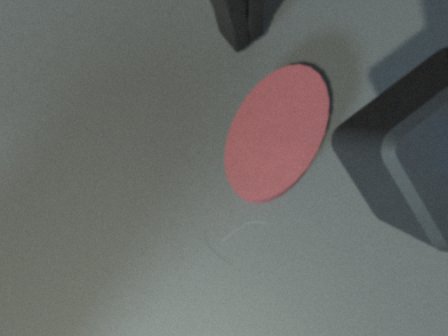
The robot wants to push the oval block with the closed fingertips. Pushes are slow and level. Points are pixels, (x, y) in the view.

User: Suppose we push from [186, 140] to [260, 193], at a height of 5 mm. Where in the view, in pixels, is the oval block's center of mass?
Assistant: [277, 135]

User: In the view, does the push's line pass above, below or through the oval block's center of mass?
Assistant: Below it

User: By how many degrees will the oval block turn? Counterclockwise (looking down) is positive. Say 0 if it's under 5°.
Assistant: 36
